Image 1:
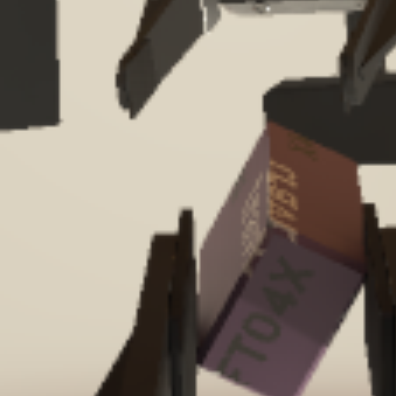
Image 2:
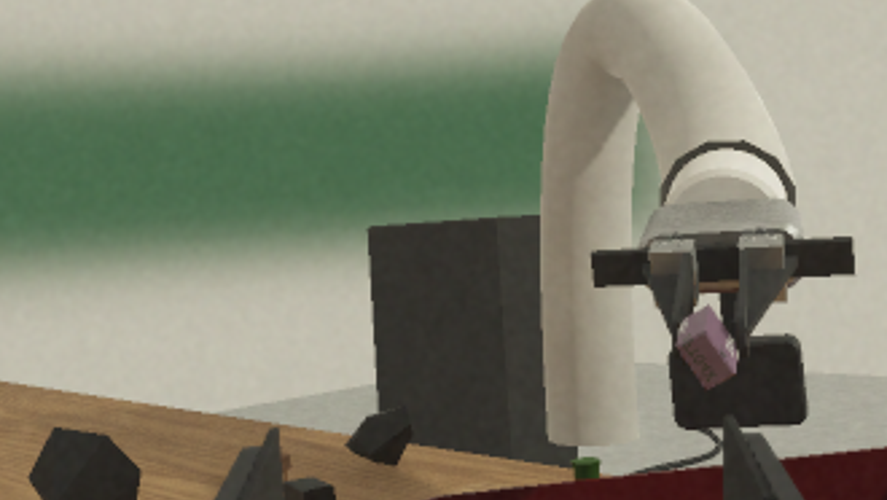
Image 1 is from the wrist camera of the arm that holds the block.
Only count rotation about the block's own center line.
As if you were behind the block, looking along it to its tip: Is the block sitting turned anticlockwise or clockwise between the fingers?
clockwise
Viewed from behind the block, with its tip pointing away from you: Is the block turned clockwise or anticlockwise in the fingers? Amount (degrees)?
29 degrees clockwise
